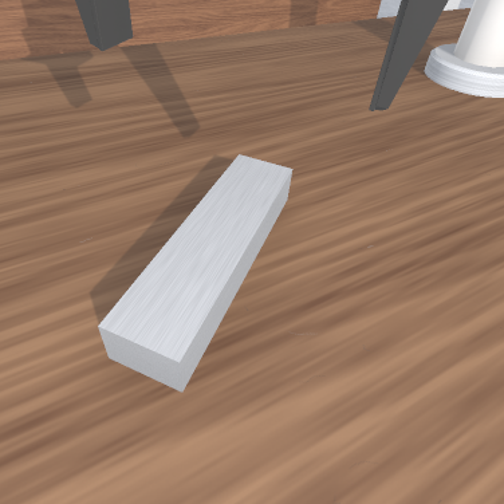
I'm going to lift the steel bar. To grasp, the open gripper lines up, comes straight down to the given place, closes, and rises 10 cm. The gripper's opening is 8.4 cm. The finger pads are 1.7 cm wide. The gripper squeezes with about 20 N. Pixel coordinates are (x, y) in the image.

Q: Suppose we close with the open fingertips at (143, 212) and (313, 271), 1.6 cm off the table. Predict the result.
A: It's held firmly, and lifts cleanly.
